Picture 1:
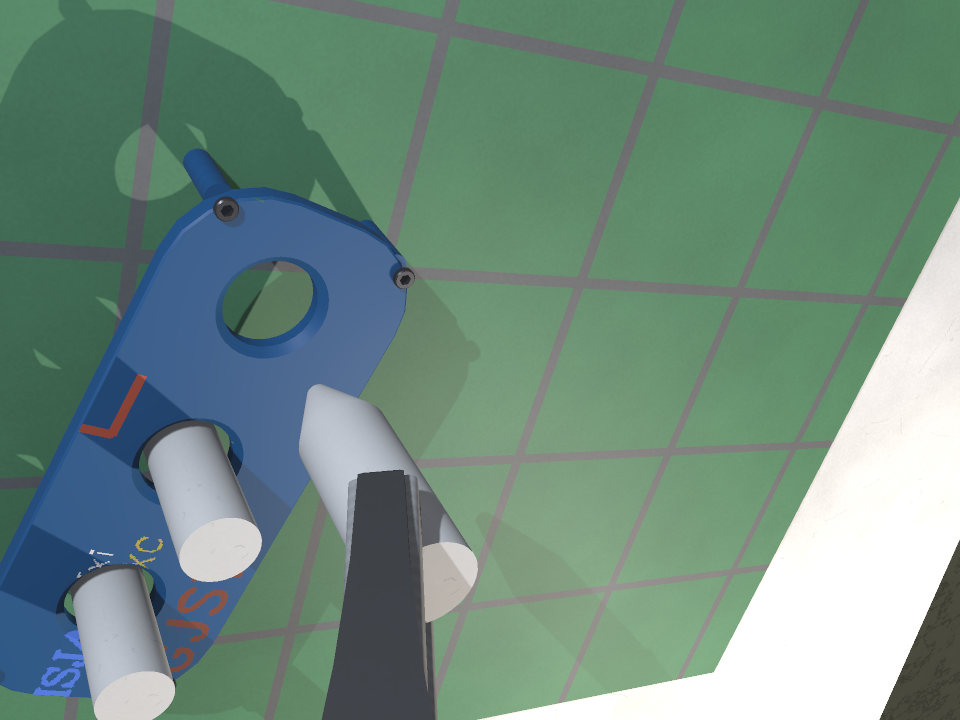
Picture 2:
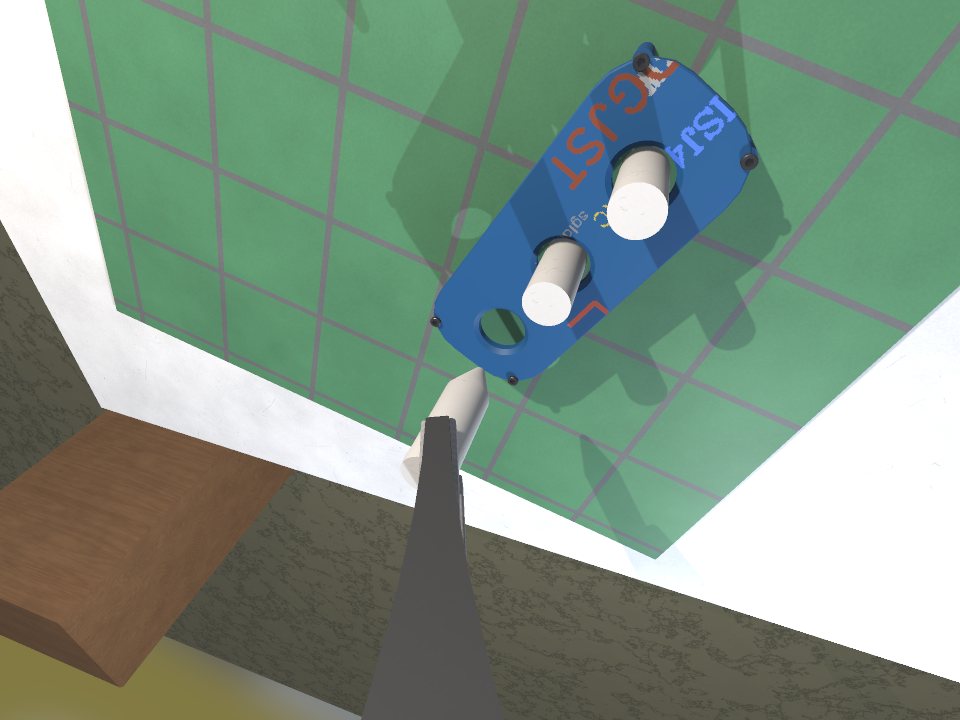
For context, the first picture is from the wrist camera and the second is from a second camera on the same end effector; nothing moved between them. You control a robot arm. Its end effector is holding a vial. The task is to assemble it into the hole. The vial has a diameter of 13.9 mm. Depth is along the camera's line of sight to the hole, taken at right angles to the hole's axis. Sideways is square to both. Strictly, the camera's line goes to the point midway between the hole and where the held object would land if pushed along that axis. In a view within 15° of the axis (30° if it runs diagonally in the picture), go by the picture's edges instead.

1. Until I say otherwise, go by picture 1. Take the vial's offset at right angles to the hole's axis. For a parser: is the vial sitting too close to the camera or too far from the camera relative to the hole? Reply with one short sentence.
It is too far from the camera.
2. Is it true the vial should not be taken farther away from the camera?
Yes
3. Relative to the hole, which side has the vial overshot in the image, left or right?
Left
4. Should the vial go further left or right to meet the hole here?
right
